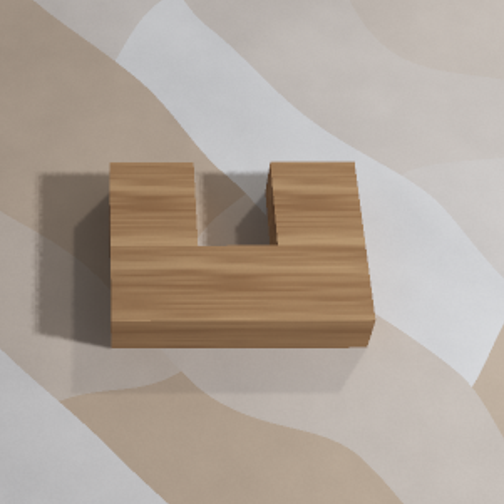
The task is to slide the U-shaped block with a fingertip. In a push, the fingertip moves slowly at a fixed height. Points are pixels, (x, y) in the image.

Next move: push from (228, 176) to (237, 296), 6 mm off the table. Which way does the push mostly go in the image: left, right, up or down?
down

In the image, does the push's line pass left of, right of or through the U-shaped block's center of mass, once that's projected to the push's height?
Through it

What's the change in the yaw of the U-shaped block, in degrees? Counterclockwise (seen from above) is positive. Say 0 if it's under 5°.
0
